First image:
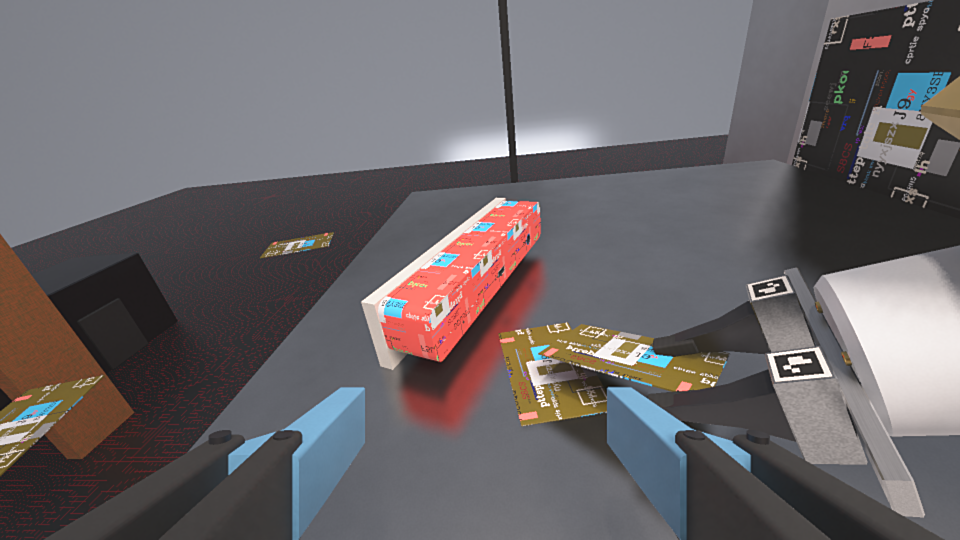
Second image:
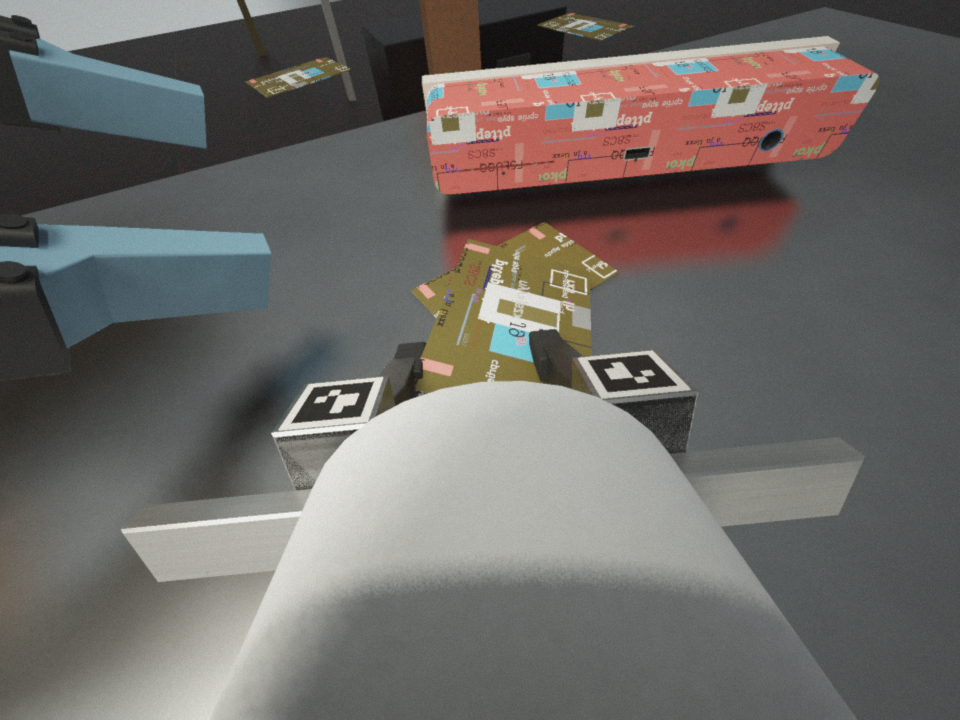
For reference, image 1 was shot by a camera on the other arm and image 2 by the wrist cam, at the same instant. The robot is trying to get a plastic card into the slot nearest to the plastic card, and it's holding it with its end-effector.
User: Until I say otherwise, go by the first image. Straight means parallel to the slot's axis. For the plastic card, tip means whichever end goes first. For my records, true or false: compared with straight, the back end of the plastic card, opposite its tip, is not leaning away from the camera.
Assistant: True
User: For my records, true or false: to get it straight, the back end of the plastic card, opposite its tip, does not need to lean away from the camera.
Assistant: False
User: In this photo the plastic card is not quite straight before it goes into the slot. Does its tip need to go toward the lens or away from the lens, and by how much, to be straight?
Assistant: Toward the lens, 16°
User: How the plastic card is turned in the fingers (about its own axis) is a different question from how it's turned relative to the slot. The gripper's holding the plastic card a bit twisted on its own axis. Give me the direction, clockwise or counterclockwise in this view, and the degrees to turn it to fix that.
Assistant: Counterclockwise, 15°
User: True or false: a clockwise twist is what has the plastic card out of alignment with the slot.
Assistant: True
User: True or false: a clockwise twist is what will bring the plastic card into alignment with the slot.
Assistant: False
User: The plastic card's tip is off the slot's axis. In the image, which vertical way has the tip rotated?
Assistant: Up
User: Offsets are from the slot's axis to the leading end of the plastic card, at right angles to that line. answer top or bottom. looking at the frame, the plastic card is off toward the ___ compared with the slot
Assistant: bottom
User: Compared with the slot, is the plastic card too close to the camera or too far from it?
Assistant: Too far
